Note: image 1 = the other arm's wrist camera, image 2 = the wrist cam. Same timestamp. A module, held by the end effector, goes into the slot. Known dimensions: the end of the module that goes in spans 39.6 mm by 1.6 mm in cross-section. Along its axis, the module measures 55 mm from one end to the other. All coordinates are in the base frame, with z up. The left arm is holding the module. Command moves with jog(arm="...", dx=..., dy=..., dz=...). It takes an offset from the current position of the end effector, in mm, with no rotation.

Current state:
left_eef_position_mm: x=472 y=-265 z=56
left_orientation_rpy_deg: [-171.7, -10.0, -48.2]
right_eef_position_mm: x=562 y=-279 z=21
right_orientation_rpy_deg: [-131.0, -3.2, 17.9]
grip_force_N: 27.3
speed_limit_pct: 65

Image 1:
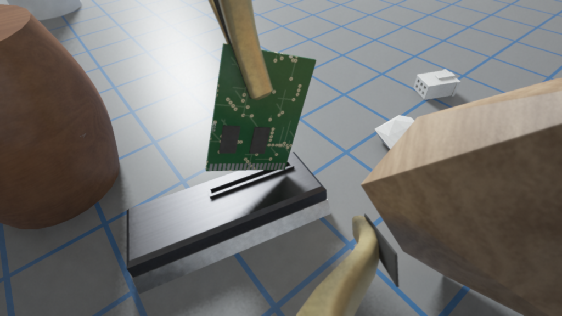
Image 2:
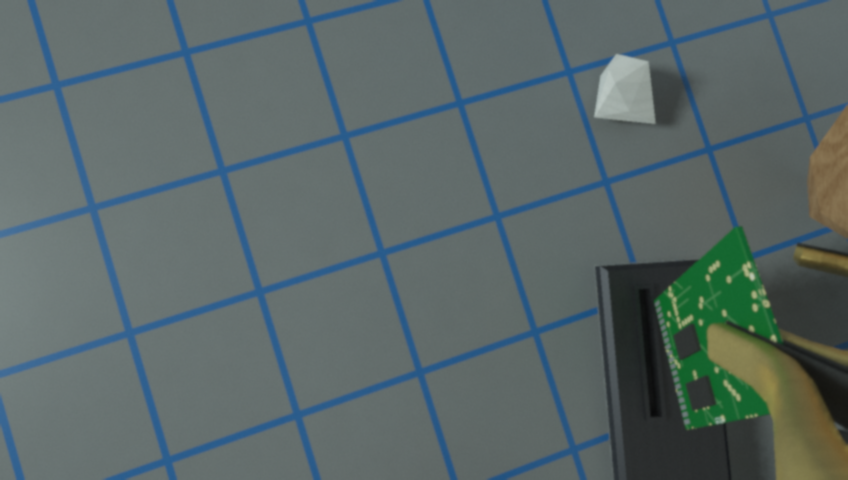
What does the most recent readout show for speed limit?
65%

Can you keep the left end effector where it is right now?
jog(arm="left", dx=0, dy=0, dz=0)
